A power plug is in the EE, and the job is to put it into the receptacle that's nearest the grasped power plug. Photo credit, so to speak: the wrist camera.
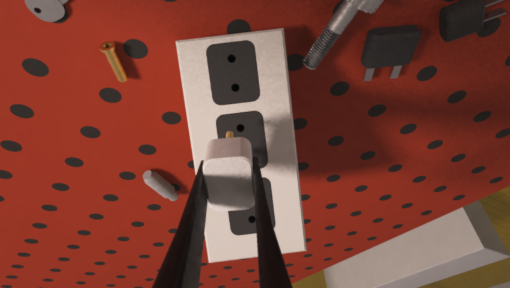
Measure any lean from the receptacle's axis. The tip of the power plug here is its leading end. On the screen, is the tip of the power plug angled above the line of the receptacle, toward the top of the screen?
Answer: Yes

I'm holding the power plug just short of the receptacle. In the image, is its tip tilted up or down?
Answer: Up

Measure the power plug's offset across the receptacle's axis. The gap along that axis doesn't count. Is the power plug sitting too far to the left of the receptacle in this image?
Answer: Yes
